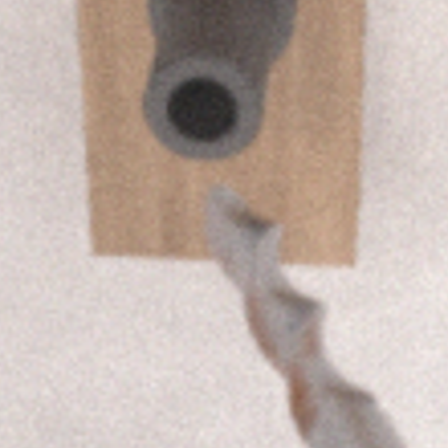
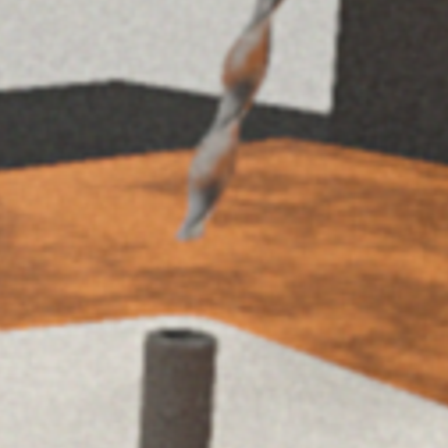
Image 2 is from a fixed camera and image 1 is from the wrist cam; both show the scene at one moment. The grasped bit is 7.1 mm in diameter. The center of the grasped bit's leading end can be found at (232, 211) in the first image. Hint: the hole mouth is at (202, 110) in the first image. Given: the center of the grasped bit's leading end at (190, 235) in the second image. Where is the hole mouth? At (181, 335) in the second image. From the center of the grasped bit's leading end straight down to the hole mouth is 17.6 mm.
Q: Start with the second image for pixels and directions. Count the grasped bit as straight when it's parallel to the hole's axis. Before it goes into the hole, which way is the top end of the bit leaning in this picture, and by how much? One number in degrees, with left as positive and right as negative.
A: -14°
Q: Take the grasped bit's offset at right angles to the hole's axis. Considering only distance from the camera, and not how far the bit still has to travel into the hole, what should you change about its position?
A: Move it farther from the camera
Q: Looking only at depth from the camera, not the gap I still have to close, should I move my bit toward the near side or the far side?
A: Toward the far side.
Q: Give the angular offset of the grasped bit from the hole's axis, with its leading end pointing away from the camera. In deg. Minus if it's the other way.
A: 12
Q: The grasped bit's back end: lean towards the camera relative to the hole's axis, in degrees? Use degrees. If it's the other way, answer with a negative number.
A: 12
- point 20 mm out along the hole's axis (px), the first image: (183, 212)
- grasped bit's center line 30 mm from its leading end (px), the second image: (246, 64)
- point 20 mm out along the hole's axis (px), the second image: (188, 215)
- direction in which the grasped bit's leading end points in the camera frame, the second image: [-0.22, 0.85, 0.47]
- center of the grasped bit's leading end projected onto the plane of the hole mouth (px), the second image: (183, 341)
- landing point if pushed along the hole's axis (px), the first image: (246, 122)
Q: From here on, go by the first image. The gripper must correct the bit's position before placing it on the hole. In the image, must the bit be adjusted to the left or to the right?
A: To the left
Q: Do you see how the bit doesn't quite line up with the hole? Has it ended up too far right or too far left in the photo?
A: It's ended up too far right.
